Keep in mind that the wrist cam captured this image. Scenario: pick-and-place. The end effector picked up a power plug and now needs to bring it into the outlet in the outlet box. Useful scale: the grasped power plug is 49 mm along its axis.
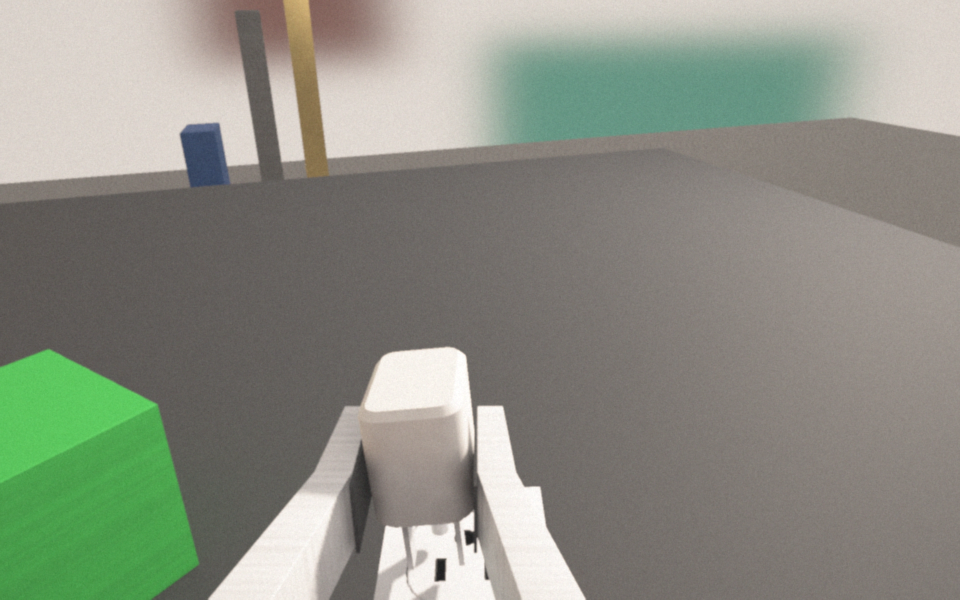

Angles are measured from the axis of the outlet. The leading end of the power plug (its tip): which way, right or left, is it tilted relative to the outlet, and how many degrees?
Right, 4°
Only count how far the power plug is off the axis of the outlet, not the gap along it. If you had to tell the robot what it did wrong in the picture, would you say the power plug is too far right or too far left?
I'd say it's too far left.
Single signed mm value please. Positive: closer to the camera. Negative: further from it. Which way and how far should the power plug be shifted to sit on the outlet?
-1.0
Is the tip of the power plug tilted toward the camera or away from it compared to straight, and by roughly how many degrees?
Toward the camera, 5°
